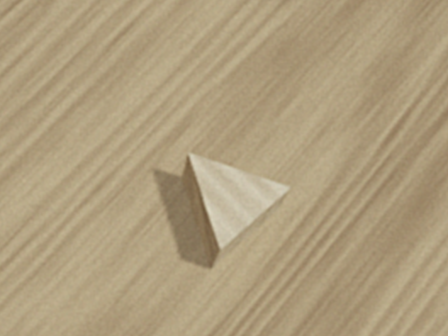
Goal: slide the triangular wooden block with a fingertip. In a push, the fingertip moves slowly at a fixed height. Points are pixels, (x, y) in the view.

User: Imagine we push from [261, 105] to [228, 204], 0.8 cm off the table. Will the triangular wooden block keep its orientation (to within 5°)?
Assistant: Yes.
